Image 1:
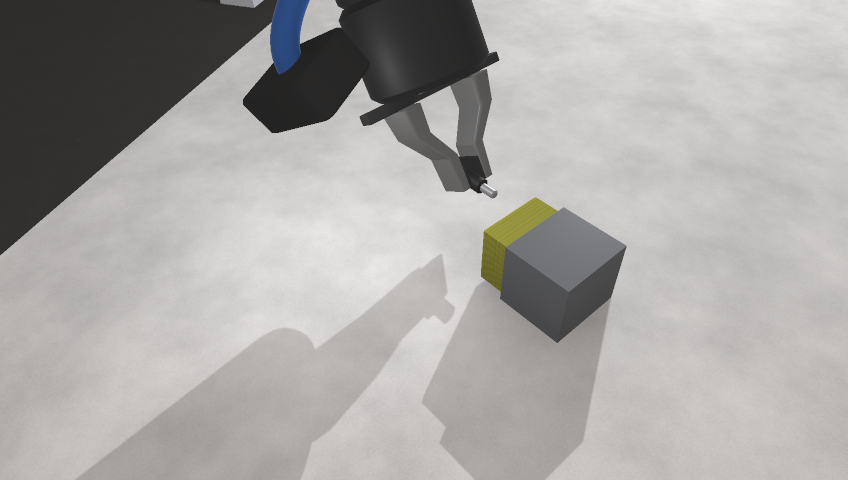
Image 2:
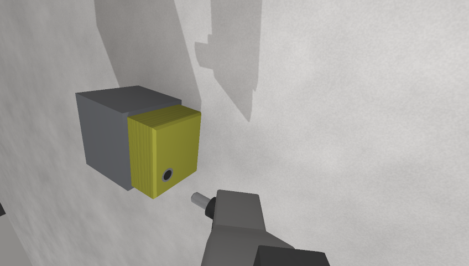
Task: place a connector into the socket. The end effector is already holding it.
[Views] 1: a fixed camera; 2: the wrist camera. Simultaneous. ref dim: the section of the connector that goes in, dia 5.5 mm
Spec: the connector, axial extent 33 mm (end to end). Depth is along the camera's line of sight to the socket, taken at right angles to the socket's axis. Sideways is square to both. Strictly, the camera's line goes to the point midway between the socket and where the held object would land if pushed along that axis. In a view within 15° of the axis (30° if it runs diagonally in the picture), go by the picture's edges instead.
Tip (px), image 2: (193, 196)
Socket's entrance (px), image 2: (167, 174)
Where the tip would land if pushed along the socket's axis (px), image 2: (164, 179)
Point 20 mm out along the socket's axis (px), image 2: (195, 190)
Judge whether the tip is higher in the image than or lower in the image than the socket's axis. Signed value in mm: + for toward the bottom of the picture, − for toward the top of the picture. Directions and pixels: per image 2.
3.1
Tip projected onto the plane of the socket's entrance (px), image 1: (521, 212)
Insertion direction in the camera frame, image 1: [0.66, 0.51, -0.55]
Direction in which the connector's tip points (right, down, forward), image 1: [0.66, 0.51, -0.55]
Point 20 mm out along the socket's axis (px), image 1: (493, 200)
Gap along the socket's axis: 20.9 mm
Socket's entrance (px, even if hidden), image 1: (518, 216)
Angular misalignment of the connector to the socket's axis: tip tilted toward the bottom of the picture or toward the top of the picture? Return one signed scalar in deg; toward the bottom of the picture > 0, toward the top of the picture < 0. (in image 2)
0
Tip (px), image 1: (495, 195)
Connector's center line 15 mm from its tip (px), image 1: (477, 183)
